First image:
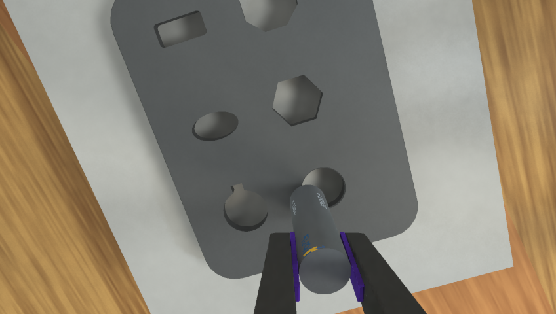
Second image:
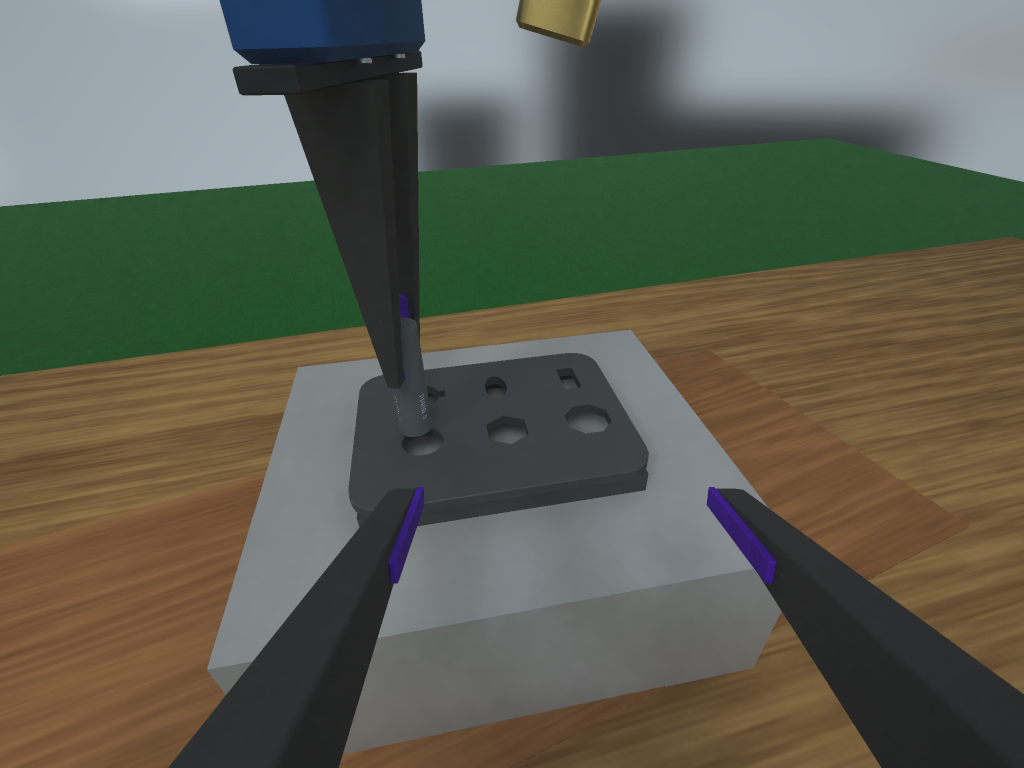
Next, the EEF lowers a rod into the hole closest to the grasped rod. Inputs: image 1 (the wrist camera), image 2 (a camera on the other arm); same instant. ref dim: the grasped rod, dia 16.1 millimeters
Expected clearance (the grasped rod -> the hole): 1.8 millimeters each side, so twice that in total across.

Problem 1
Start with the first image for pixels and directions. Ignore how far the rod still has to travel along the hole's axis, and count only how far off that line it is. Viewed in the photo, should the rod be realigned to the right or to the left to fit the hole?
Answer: Right

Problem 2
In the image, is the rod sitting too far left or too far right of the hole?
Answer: Left

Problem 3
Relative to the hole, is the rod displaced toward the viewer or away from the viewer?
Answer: Away from the viewer
